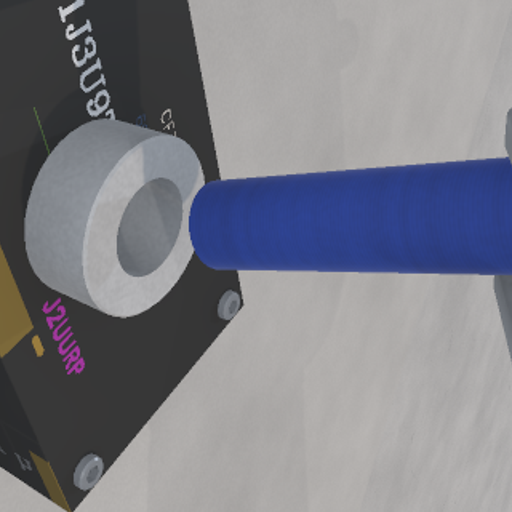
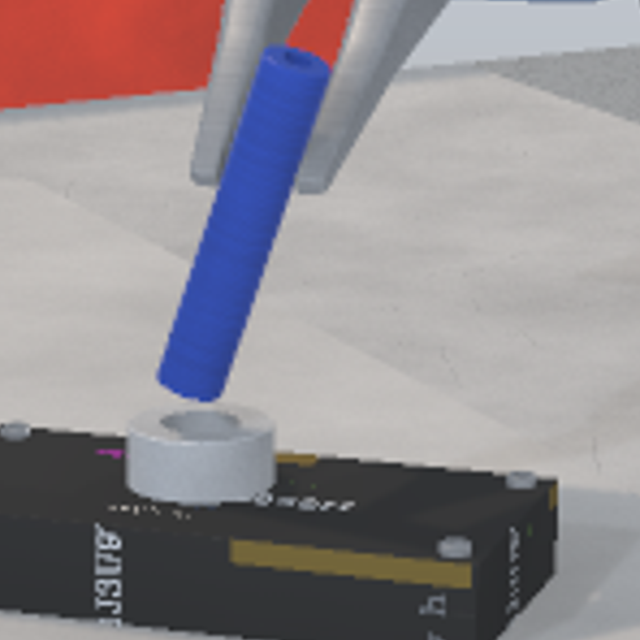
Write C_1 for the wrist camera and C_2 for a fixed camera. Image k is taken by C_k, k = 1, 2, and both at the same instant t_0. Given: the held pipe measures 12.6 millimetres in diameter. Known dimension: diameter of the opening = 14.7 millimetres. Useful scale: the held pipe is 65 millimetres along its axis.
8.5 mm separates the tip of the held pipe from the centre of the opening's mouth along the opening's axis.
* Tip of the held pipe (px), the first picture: [219, 224]
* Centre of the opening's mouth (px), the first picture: [151, 227]
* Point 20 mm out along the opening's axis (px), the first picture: [270, 271]
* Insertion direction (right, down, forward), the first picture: [-0.80, -0.23, 0.55]
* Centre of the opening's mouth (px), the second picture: [200, 421]
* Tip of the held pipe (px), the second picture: [189, 384]
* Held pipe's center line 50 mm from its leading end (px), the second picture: [272, 136]
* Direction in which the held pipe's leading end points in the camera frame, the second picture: [-0.27, 0.83, 0.50]
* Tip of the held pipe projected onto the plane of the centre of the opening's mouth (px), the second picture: [189, 429]
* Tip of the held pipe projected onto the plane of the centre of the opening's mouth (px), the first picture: [172, 208]

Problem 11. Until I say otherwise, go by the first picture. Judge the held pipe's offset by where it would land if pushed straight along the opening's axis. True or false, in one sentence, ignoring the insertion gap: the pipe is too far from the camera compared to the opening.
True, it is too far from the camera.

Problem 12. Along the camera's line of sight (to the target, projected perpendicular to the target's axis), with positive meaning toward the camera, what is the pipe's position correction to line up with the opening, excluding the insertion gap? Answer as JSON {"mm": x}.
{"mm": 3.5}

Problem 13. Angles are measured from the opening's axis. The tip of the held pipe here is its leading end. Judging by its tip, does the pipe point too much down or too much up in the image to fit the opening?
down

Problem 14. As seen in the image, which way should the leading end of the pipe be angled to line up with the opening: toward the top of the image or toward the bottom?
top

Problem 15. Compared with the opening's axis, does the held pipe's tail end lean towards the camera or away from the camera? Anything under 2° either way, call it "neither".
Towards

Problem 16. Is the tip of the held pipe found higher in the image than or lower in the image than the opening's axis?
Higher

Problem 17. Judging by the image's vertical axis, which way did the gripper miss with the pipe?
Up

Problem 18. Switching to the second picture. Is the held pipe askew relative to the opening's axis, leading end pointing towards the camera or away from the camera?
Away

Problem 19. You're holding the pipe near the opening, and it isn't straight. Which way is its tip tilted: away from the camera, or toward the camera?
away

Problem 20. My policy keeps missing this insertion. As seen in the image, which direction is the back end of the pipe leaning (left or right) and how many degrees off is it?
Right, 17 degrees

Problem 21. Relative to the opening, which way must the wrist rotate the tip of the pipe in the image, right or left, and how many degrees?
Right, 17 degrees
